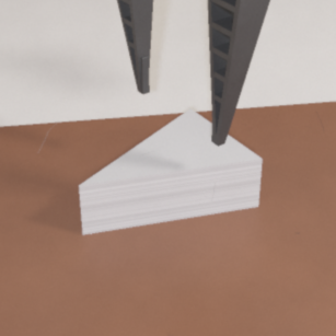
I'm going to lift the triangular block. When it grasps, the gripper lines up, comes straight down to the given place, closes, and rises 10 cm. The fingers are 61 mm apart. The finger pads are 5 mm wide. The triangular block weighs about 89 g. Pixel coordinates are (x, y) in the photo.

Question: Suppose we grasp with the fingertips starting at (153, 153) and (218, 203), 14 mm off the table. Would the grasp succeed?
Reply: Yes
